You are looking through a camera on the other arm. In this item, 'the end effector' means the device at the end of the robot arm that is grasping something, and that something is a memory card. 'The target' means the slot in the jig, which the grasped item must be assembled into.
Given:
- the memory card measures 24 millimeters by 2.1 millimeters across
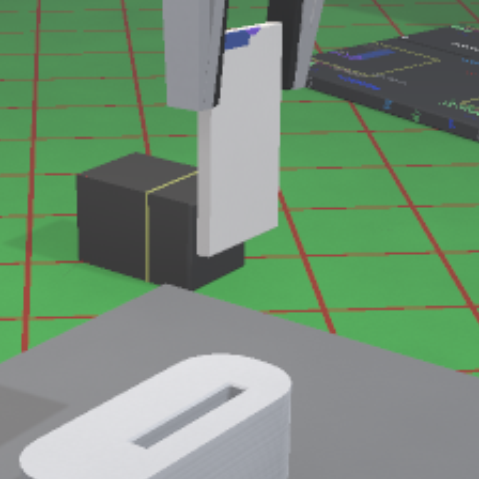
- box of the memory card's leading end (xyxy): [196, 225, 277, 257]

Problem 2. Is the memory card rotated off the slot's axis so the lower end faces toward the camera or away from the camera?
toward

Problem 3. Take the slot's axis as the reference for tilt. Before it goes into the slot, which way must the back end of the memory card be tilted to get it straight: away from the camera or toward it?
The back end must be tilted 8.2° toward the camera.
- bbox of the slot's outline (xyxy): [129, 382, 246, 446]

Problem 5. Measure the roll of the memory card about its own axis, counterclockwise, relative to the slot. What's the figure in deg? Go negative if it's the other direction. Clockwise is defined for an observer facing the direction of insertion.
+10.2

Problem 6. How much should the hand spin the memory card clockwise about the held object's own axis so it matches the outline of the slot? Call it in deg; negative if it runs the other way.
+10.2
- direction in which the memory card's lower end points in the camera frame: [0.00, 0.95, 0.30]
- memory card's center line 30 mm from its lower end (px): (242,42)
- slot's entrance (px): (189,413)
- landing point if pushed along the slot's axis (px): (236,384)
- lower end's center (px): (238,241)

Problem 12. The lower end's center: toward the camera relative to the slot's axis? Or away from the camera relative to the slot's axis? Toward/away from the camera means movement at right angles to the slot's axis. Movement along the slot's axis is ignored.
away

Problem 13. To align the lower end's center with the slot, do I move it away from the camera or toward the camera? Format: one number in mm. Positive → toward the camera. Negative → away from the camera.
+10.5

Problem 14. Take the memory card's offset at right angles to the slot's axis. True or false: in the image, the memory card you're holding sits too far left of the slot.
False

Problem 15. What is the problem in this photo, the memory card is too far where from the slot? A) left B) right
B
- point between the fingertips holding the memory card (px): (240,96)
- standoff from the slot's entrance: 24.5 mm
